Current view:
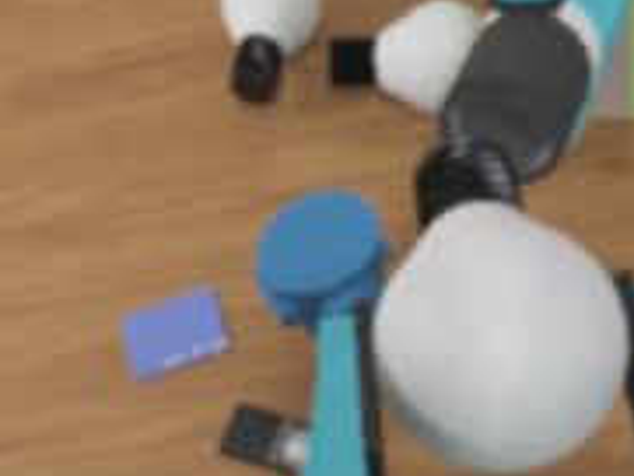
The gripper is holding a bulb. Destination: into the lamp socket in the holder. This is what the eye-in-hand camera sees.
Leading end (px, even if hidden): [462, 176]
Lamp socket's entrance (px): [500, 133]
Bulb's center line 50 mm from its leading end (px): [511, 417]
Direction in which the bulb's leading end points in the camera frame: [-0.07, -0.80, 0.60]
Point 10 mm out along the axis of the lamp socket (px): [482, 173]
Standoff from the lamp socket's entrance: 0.006 m
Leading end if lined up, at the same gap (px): [489, 157]
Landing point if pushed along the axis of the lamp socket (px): [473, 153]
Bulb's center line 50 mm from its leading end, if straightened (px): [349, 413]
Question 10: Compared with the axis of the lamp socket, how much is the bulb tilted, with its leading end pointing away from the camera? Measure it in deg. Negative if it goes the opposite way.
11
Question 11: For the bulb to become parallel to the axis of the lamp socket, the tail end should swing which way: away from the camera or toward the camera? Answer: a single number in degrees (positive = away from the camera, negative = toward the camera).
11
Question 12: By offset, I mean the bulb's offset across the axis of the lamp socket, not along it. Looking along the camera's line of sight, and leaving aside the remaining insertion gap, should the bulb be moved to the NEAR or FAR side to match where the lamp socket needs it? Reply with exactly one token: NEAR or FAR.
NEAR
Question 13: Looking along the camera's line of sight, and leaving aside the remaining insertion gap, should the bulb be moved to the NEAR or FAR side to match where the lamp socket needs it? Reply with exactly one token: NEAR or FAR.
NEAR
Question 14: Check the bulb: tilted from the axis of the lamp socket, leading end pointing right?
No
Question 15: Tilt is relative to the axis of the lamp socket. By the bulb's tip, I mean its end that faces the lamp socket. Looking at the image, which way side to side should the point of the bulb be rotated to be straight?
Right
